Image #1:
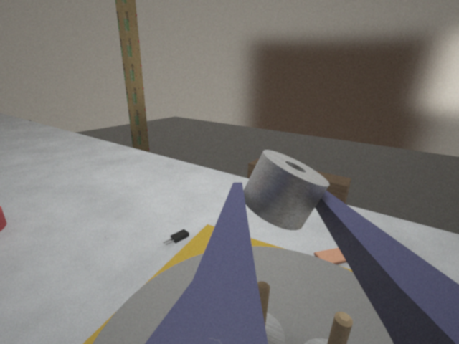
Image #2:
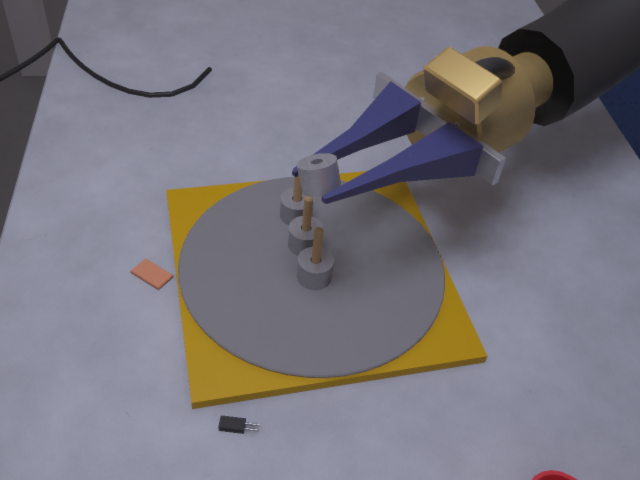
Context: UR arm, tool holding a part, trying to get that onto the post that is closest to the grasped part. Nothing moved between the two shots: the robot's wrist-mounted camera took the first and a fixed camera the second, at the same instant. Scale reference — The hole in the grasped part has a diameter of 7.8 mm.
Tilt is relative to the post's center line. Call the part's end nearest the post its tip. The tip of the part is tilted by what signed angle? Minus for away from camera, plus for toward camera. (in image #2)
+16.1°

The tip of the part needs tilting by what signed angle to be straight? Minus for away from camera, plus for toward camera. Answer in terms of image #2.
-16.1°
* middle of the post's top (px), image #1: x=262, y=284
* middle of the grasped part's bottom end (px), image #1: x=271, y=208
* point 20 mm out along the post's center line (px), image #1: x=266, y=245
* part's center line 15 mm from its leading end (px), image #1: x=291, y=174
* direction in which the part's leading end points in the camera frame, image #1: [-0.39, 0.85, 0.34]
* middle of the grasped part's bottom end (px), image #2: x=321, y=188
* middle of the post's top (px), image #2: x=319, y=229
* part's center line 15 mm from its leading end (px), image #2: x=317, y=166
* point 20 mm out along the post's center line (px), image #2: x=321, y=206
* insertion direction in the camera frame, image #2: [-0.08, 0.70, 0.71]
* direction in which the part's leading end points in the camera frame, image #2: [0.17, 0.86, 0.48]
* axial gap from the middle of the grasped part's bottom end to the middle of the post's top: 36 mm
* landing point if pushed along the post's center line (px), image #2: x=317, y=229
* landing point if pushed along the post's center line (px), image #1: x=263, y=282
